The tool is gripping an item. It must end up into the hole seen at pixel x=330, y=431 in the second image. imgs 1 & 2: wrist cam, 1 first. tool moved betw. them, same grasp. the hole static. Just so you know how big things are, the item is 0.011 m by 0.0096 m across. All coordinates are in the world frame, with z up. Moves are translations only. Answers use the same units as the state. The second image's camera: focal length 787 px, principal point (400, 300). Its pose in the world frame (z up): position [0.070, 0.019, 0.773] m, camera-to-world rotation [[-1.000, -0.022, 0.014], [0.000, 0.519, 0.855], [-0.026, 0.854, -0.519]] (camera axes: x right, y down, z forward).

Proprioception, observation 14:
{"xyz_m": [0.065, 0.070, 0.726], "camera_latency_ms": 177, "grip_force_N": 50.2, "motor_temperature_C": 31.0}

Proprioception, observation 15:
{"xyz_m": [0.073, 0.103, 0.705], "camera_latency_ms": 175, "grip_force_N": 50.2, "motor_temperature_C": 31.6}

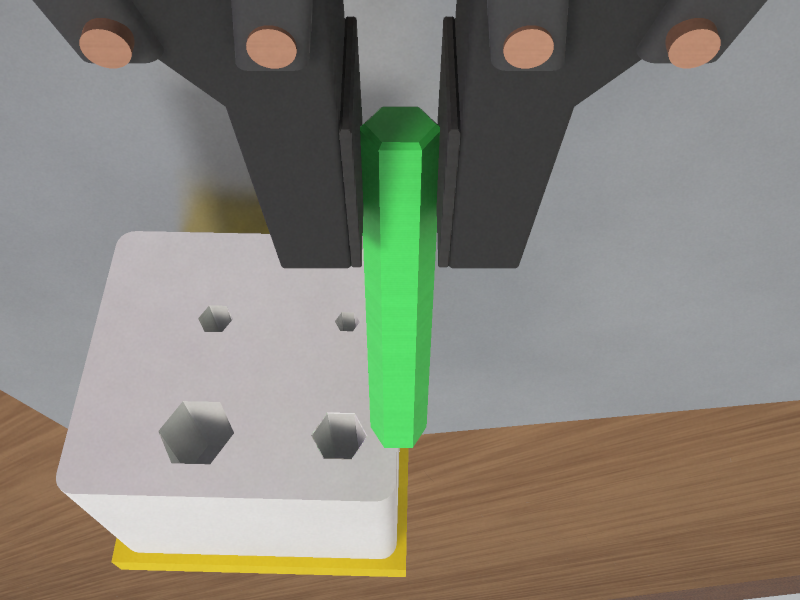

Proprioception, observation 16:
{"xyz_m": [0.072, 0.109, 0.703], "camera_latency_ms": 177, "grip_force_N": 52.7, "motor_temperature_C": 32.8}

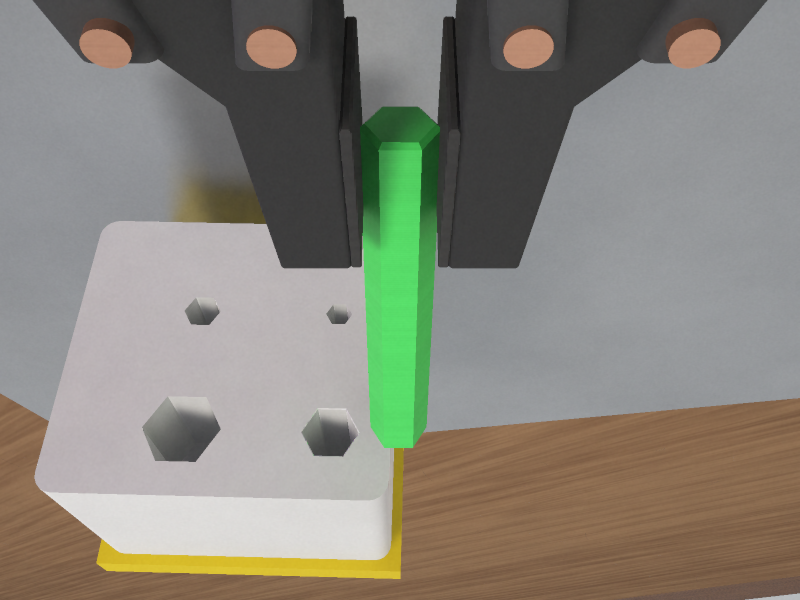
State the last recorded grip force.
52.7 N
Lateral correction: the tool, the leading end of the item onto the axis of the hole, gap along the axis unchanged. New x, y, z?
[0.086, 0.109, 0.702]
